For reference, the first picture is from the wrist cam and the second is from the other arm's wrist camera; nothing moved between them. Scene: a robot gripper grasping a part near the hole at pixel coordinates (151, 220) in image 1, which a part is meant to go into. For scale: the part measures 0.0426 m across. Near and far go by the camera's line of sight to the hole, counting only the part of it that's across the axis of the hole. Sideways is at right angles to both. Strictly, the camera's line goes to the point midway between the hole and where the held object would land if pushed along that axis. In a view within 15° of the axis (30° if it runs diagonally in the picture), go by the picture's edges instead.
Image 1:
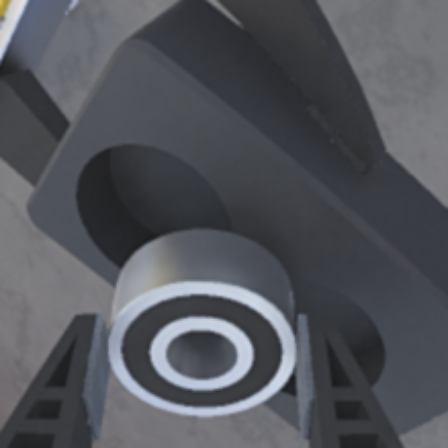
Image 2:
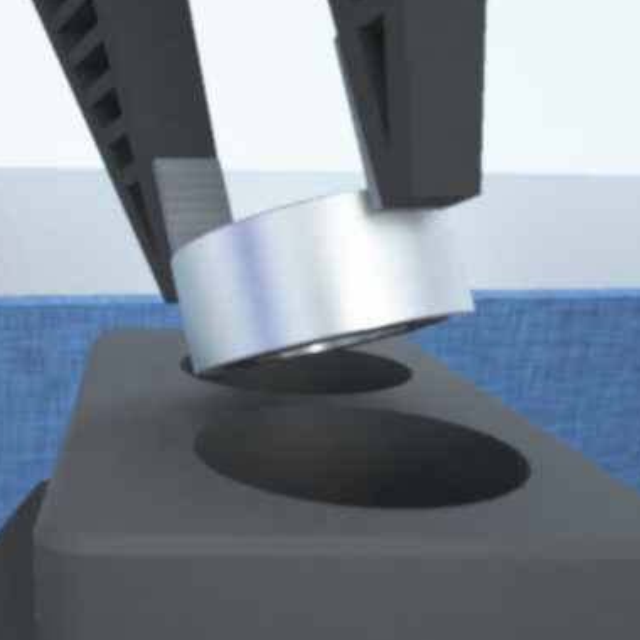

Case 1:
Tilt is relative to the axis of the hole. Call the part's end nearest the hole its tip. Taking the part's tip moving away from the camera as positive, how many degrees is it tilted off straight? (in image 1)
11°
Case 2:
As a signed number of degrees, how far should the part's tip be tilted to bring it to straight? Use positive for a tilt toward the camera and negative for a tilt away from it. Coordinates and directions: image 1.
+11°
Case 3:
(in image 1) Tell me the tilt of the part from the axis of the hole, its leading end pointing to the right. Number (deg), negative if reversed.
-18
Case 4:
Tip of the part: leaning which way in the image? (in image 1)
Left
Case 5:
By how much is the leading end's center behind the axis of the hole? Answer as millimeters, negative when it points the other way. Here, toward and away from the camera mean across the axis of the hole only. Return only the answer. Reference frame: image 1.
2.7
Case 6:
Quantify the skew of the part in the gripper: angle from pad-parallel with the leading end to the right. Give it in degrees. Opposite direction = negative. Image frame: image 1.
0
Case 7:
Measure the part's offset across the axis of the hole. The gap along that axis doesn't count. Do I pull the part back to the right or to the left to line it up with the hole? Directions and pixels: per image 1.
left
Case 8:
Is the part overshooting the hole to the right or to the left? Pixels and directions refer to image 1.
right
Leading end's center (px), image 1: [203, 301]
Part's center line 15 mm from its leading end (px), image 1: [202, 345]
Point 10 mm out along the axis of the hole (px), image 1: [132, 244]
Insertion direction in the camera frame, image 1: [0.36, -0.69, 0.63]
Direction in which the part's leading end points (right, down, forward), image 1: [0.00, -0.73, 0.69]
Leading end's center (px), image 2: [330, 344]
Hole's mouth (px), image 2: [355, 448]
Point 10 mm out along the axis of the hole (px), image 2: [360, 374]
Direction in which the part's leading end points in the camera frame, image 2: [0.21, 0.98, -0.07]
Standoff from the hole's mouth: 9.6 mm
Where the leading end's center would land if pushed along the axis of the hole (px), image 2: [327, 405]
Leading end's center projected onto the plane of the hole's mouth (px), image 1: [218, 276]
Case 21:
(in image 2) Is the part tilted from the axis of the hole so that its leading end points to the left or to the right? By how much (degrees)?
Right, 16°
